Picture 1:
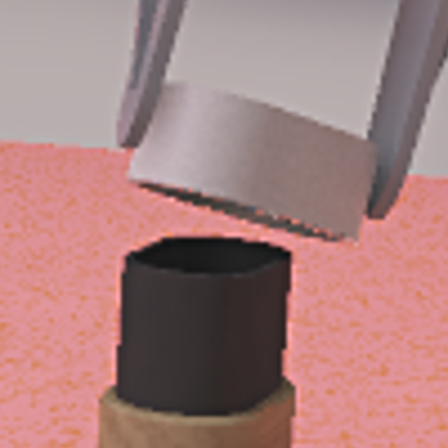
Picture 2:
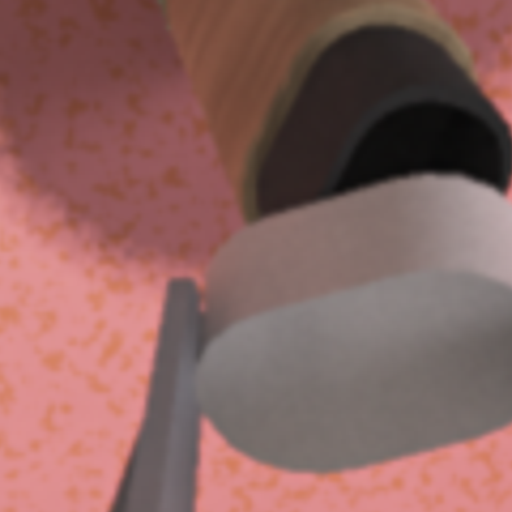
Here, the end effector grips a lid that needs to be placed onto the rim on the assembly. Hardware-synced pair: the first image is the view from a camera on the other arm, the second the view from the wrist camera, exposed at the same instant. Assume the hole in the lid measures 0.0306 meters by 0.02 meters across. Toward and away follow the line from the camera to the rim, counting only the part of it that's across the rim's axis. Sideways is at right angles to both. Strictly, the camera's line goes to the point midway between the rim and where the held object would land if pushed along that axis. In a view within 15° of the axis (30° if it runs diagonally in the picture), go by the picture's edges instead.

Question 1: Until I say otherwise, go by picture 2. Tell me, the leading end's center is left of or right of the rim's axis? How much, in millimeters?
Left, 6.2 mm
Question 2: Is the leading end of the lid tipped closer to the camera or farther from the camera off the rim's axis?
Closer
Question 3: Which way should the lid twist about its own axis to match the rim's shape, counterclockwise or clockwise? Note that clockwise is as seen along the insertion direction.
Counterclockwise
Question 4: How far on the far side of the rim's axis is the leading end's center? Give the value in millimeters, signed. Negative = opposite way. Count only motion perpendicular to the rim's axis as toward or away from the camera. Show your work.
Picture 2: leading end at (371, 282), rim at (403, 216)
Picture 1: leading end at (241, 213), rim at (209, 255)
Let g be the gap along the axis, d the offset away from picture 2's camera, and s the offset to the right in picture 2
s ≈ -6.2 mm
In picture 2 it looks 4.1 mm out along the axis: 0.52 g + 0.85 d + 0.03 s = 4.1
In picture 1 it looks 6.2 mm out along the axis: 0.98 g + 0.16 d - 0.11 s = 6.2
Solving: g = 5.3 mm, d = 1.8 mm
Answer: +1.8
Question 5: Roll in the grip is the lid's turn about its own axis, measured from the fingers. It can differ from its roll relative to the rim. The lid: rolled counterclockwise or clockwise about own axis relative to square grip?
Counterclockwise
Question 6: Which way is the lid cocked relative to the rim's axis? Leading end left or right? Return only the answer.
Right
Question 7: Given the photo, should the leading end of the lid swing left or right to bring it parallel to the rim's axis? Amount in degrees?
Left, 17°
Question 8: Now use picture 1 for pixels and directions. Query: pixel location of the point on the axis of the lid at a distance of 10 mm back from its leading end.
(260, 144)
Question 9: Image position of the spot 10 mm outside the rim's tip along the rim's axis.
(214, 183)
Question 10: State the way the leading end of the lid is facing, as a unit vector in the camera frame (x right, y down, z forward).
[-0.25, 0.97, -0.06]
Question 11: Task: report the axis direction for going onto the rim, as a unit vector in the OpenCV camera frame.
[-0.08, 0.98, 0.20]
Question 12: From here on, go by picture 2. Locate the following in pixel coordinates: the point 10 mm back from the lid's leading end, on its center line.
(374, 350)
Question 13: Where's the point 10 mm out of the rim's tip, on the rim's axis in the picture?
(431, 260)
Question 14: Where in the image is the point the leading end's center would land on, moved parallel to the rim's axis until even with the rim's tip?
(359, 257)
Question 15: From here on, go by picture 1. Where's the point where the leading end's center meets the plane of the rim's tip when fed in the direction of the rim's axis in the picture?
(239, 250)
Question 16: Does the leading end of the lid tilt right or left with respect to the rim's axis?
Left
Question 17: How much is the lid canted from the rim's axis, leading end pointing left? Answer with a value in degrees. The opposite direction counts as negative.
+11
